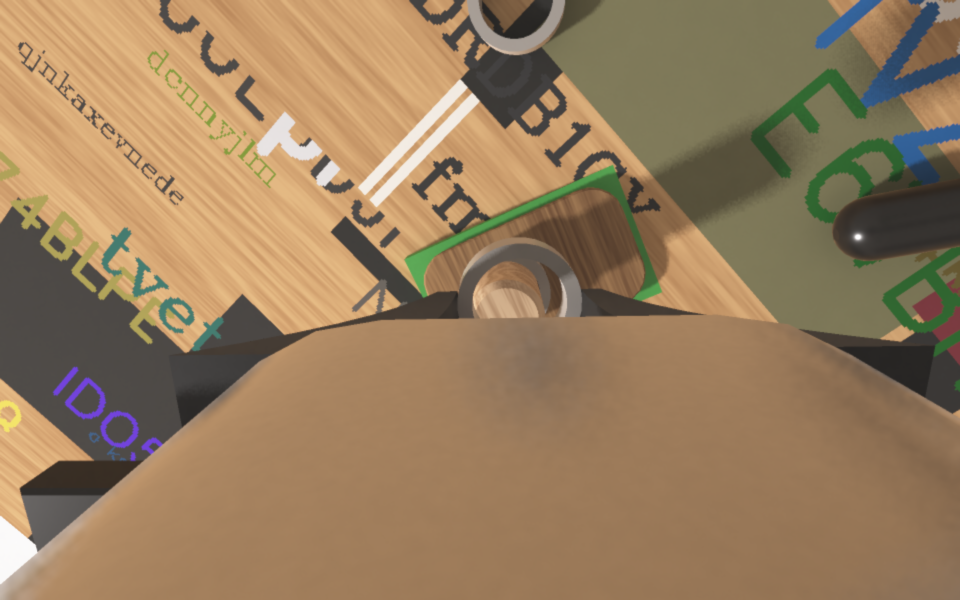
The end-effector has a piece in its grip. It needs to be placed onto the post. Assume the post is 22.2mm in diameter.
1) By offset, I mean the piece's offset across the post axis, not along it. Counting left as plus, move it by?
3.2 mm
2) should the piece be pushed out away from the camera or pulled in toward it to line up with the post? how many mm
pushed out away from the camera, 10.9 mm
